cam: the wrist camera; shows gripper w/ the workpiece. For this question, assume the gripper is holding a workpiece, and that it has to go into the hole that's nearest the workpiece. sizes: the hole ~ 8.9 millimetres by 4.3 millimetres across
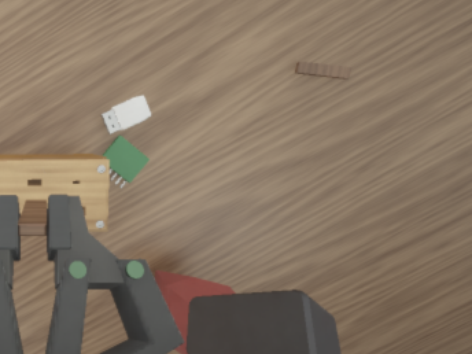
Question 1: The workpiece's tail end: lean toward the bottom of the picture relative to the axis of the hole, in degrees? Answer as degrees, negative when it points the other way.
0

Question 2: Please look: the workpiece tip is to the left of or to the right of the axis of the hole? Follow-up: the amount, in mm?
0 mm

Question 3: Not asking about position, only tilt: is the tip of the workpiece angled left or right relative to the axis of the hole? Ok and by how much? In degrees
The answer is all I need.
Right, 2°

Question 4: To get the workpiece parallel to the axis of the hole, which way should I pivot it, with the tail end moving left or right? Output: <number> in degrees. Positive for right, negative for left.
2

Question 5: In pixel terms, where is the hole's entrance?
[34, 182]

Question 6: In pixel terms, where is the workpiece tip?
[36, 203]

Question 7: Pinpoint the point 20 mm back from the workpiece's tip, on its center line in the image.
[34, 214]

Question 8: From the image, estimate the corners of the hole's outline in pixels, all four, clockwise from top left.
[27, 179], [41, 179], [41, 186], [27, 186]

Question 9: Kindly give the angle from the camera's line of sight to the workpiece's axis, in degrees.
11°

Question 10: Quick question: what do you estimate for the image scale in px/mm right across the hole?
1.6

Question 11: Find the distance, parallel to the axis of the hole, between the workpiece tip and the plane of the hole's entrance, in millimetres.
Unclear when looking along the axis: about 57 to 79 mm. A look from the side would help.

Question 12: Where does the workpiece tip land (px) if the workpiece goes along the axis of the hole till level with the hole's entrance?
[35, 182]

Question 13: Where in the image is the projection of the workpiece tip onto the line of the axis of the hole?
[35, 204]

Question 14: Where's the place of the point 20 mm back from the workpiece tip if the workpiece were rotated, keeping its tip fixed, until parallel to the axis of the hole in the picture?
[36, 214]
